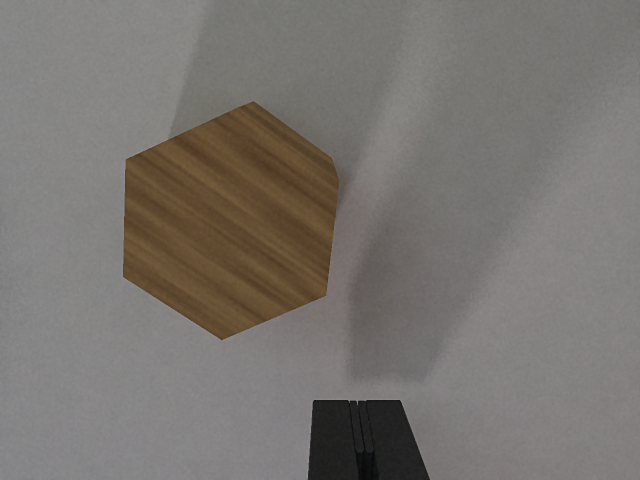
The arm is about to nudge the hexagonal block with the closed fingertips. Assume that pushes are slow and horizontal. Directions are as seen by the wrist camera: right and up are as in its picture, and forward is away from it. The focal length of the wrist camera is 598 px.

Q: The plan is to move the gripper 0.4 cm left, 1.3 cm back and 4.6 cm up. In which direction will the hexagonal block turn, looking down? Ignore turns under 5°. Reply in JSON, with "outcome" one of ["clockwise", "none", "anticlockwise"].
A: {"outcome": "anticlockwise"}
